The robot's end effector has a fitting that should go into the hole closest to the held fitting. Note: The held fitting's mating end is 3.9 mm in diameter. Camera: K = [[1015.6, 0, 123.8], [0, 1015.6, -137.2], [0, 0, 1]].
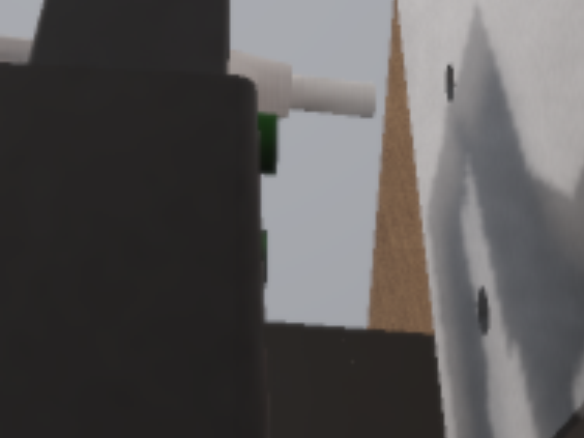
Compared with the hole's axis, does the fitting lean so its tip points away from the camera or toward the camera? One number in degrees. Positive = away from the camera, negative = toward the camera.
4

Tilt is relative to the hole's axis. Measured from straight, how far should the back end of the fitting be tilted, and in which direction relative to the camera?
4°, away from the camera

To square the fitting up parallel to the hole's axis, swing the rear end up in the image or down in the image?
Down

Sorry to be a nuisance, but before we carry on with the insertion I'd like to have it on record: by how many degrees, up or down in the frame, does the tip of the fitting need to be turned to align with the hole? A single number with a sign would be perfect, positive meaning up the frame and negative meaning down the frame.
+3°

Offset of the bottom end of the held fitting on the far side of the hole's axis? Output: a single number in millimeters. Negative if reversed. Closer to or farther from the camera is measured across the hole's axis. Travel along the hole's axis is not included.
-2.2
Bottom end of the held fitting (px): (372, 100)
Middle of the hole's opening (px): (449, 83)
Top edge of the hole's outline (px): (449, 63)
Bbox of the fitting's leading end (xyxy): [369, 83, 376, 118]
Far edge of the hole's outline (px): (445, 82)
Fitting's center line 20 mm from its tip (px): (197, 81)
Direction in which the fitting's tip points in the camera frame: [0.99, 0.10, -0.05]
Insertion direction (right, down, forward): [0.99, 0.03, -0.10]
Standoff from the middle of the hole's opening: 9.1 mm
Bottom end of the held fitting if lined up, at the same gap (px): (370, 78)
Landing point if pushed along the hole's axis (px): (454, 105)
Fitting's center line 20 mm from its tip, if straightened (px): (197, 90)
